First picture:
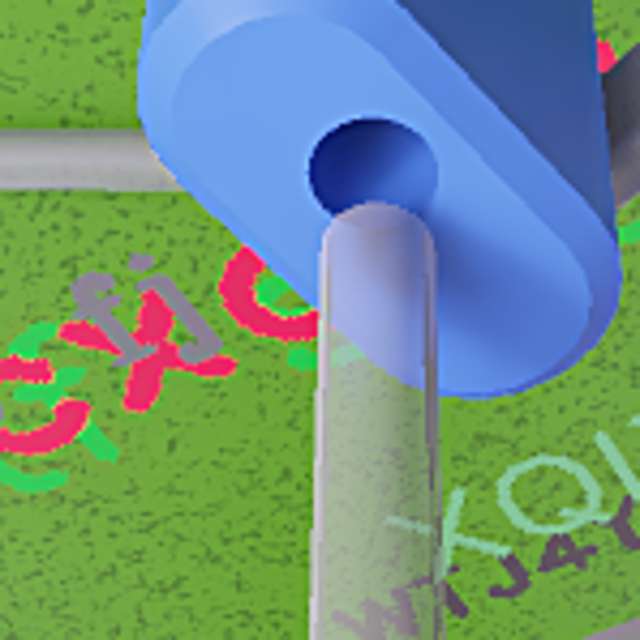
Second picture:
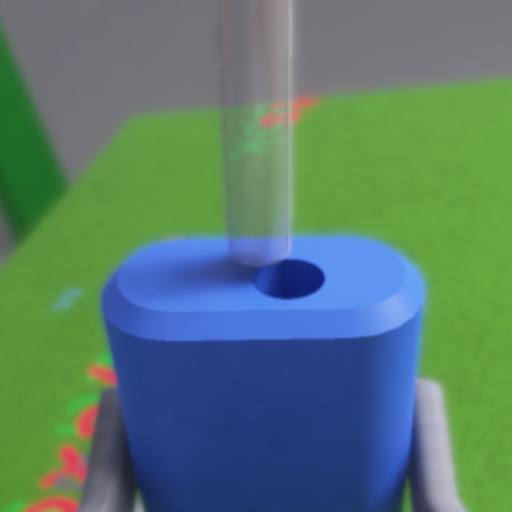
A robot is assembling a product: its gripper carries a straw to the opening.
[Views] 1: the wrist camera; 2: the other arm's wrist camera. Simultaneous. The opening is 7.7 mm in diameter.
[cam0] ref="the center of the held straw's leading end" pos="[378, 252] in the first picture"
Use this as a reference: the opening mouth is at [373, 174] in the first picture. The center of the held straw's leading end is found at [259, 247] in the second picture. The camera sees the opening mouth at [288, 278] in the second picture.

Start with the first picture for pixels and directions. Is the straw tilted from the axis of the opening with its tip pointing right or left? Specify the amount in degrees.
0°

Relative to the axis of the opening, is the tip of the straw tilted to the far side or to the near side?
far side

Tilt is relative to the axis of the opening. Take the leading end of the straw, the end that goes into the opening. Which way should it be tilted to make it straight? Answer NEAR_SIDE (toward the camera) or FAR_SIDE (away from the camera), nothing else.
NEAR_SIDE

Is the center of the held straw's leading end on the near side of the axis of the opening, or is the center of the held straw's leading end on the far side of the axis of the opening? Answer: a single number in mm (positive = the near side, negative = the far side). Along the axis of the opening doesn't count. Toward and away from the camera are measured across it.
-3.8

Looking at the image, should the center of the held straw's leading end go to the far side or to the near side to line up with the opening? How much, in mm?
near side, 3.8 mm

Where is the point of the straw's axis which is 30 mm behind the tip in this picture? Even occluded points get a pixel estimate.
[377, 577]

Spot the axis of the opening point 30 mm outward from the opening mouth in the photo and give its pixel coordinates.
[371, 507]

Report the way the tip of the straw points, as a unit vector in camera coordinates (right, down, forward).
[-0.05, -0.71, 0.70]

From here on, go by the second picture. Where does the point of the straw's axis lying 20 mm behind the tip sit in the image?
[254, 60]

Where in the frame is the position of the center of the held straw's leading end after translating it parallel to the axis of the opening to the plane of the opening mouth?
[260, 266]

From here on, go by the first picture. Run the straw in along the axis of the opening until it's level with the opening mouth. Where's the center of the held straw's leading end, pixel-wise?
[378, 229]
